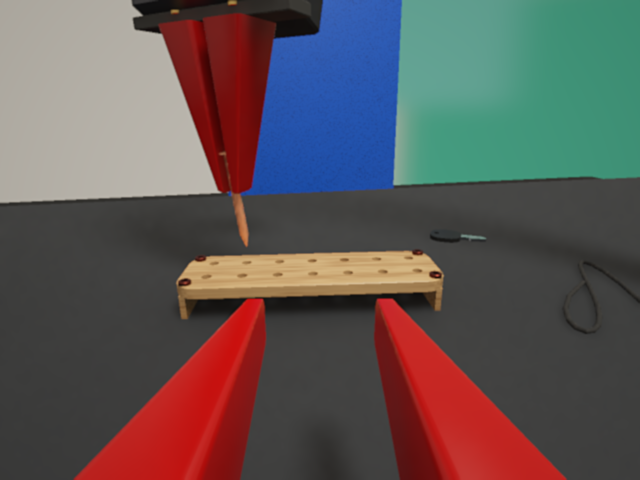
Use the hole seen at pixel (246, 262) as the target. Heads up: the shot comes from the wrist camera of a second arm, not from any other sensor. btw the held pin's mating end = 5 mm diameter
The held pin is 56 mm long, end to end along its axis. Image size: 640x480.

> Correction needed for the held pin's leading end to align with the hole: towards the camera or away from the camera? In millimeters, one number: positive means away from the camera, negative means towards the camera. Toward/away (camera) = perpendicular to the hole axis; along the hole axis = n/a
-7

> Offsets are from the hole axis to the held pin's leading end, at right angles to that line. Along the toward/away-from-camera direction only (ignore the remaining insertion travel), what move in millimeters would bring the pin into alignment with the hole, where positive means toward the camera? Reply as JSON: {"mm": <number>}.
{"mm": 7}

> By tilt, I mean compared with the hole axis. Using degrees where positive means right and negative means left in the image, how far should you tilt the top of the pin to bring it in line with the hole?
6.7°

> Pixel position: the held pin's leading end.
(246, 246)

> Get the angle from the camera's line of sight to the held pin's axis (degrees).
70.9

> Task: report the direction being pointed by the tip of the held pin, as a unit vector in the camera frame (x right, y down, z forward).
[0.13, 0.93, 0.34]

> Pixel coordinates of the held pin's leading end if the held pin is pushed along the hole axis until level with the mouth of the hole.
(247, 258)

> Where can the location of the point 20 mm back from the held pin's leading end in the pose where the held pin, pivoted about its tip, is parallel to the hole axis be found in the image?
(244, 213)

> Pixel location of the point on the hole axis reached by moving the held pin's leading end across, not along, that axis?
(246, 250)
